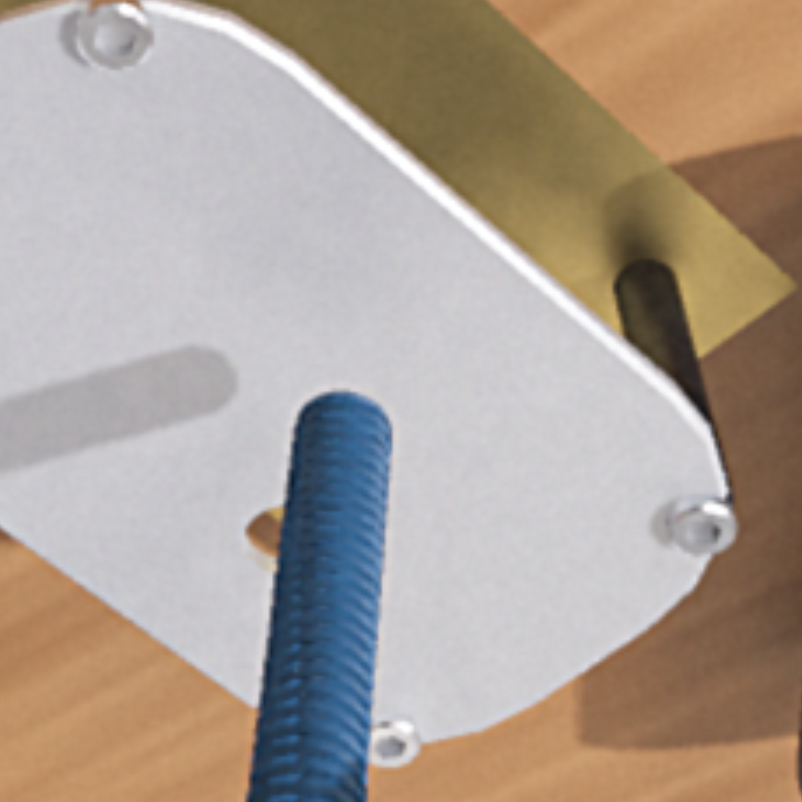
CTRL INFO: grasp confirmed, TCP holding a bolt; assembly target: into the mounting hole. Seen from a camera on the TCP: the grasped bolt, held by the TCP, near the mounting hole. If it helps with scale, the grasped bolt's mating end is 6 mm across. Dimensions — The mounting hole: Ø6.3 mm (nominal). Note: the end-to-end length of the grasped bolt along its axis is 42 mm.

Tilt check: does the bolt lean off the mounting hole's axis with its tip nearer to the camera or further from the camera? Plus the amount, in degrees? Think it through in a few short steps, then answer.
Tip at [343, 427]
20 mm back along its center line: [318, 679]
If it were straight, that would be at [351, 686]
The difference has a component of 6.0 px nearer to the camera
At about 14.02 px/mm, that's 6.0 / 14.02 = 0.4 mm
Its back end leans asin(0.4 / 20) = 1° that way, so its tip points further from the camera
Answer: further, 1°
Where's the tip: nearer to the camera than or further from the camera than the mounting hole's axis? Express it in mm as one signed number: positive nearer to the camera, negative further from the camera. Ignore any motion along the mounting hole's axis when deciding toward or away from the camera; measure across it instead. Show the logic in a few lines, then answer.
Tip at [343, 427], mounting hole at [289, 540]
Gap along the axis ≈ 8.8 mm
Pushed straight in, it lands at [340, 334]
Its miss has a component of 205.6 px nearer to the camera
Scale that way ≈ 11.93 px/mm
Offset = 205.6 / 11.93 = 17.2 mm
Answer: 17.2
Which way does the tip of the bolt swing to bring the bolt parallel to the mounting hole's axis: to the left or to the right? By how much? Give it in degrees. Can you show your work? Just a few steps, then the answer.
Tip at [343, 427]
20 mm back along its center line: [318, 679]
If it were straight, that would be at [351, 686]
The difference has a component of 33.3 px to the left
At about 19.5 px/mm, that's 33.3 / 19.5 = 1.7 mm
Its back end leans asin(1.7 / 20) = 5° that way, so its tip points to the right
Answer: left, 5°
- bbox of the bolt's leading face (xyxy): [295, 388, 391, 464]
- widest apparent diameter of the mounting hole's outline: 94 px
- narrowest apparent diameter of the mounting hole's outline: 70 px
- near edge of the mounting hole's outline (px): [289, 504]
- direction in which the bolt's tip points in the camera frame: [0.09, -0.46, 0.88]
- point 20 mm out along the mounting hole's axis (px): [289, 783]
